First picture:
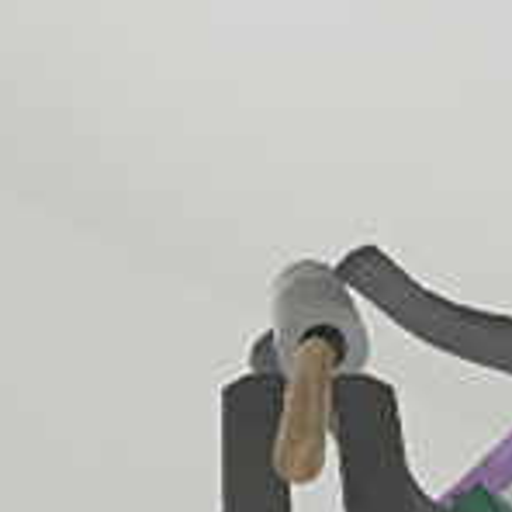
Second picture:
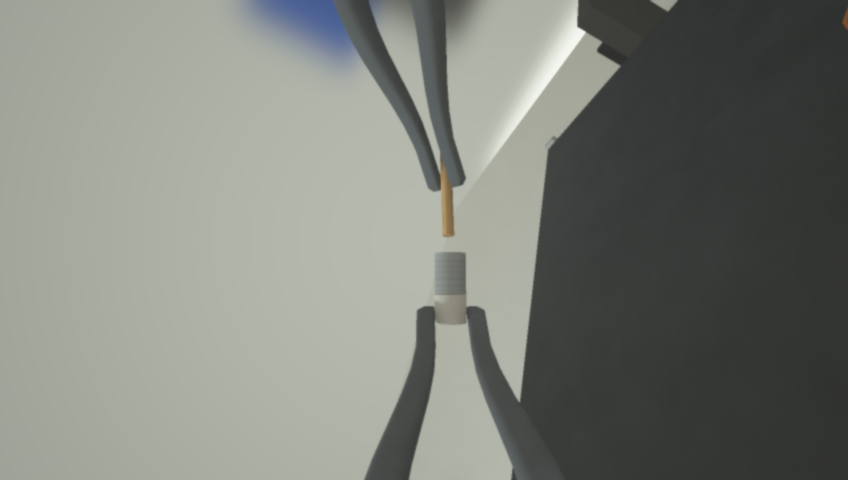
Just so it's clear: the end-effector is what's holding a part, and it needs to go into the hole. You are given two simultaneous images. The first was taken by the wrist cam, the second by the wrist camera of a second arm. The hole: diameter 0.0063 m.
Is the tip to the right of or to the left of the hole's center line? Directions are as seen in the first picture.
Left

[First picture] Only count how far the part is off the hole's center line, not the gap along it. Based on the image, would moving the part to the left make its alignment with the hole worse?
Yes

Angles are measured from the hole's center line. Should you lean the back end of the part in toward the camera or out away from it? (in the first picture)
away

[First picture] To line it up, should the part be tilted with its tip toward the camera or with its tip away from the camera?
Tilt it 6° with its tip toward the camera.

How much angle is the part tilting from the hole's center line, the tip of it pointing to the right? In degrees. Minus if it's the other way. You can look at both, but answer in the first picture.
5

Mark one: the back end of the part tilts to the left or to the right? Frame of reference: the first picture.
left

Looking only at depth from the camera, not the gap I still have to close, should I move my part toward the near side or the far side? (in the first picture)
Toward the far side.

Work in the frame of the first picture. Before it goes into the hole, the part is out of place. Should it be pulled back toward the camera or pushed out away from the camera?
Pushed out

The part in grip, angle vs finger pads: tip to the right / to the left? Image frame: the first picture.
Right
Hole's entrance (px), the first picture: [323, 348]
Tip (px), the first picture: [315, 356]
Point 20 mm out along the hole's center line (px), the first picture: [337, 397]
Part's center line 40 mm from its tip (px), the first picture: [301, 440]
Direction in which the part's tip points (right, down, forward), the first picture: [0.13, -0.06, 0.99]
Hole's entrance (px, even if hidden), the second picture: [450, 253]
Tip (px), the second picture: [448, 235]
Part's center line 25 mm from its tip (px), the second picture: [446, 175]
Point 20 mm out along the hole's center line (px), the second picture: [449, 200]
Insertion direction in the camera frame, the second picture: [0.00, 0.99, -0.11]
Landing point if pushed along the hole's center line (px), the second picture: [448, 253]
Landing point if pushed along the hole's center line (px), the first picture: [311, 341]

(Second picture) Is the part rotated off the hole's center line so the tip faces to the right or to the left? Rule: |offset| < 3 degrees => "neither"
neither

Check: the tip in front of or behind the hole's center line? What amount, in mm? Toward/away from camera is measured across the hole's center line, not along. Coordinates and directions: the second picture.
Behind, 2 mm

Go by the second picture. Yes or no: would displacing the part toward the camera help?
Yes
